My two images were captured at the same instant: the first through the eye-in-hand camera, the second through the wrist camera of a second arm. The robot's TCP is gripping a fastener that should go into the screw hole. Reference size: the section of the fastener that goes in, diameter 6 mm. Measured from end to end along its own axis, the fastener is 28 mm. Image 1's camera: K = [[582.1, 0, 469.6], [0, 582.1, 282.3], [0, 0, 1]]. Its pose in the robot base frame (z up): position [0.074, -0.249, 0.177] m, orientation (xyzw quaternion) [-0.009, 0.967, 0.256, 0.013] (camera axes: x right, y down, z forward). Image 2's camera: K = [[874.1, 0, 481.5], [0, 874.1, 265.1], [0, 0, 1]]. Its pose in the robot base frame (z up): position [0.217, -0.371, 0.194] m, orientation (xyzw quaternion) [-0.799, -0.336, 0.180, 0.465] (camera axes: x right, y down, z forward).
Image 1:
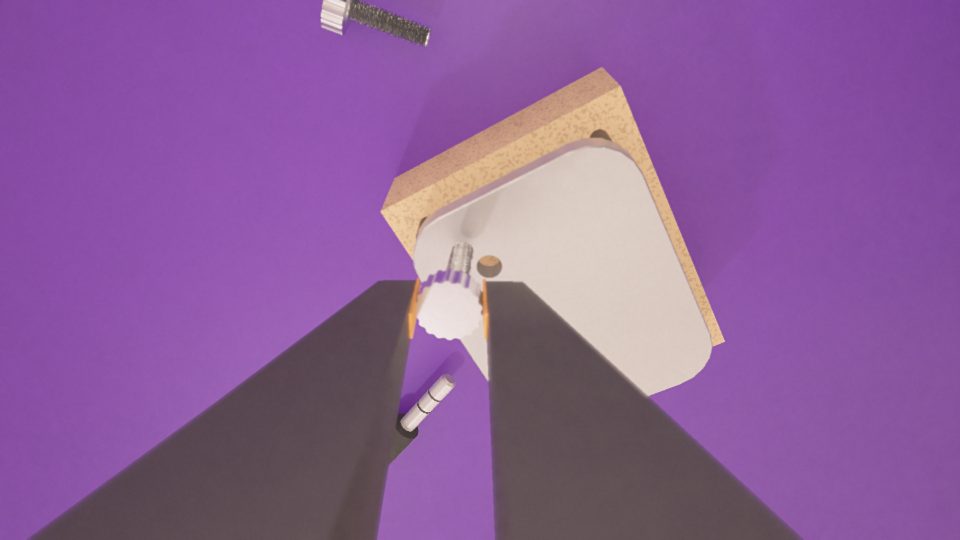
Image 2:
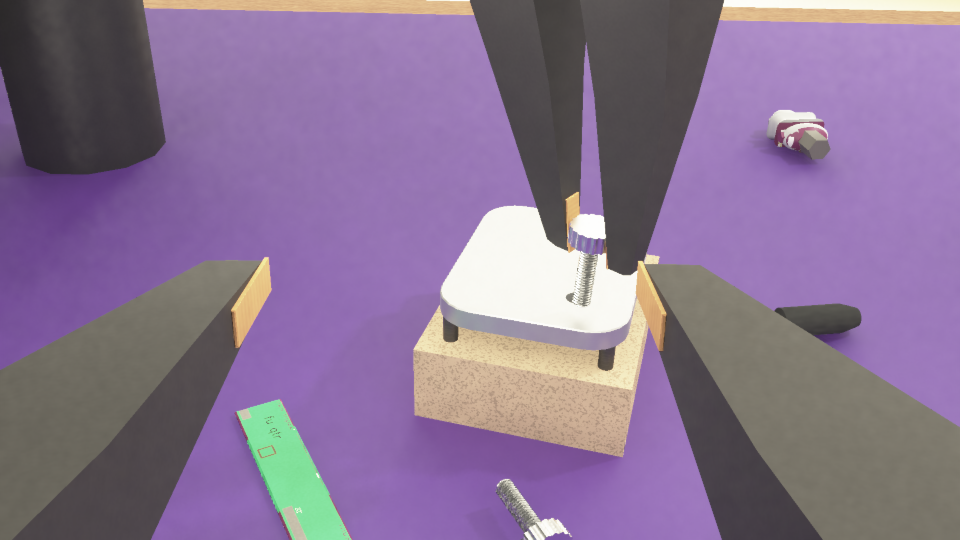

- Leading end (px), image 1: (462, 252)
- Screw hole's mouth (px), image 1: (489, 266)
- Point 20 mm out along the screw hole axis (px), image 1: (489, 307)
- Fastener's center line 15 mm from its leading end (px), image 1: (455, 281)
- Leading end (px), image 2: (581, 302)
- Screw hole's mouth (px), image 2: (576, 298)
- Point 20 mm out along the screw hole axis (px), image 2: (581, 244)
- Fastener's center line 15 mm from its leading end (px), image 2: (588, 262)
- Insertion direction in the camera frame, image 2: [-0.02, 0.86, 0.50]
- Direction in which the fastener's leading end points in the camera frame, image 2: [-0.07, 0.84, 0.54]
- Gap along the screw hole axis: 4 mm
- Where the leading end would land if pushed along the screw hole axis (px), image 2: (580, 313)
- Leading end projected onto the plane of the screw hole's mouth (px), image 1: (463, 244)
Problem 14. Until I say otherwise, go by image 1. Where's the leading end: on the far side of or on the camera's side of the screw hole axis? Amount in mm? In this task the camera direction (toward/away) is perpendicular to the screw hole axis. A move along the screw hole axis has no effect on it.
6 mm to the camera's side
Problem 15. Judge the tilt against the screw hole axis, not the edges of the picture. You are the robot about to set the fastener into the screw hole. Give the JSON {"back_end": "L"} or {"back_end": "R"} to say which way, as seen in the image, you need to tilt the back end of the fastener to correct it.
{"back_end": "R"}
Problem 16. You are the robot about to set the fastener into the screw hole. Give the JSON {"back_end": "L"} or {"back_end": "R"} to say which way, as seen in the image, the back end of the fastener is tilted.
{"back_end": "L"}
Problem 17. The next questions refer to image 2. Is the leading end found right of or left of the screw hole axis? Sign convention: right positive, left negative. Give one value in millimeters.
2
